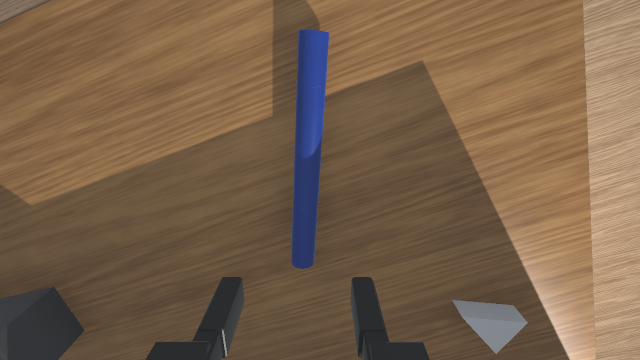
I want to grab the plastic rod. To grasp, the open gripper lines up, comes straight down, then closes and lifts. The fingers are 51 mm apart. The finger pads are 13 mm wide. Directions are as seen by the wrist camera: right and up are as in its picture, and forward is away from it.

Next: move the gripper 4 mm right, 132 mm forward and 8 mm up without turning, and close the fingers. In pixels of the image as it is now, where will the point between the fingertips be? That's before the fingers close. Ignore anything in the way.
[312, 227]

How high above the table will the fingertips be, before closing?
12 mm

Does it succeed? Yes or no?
Yes
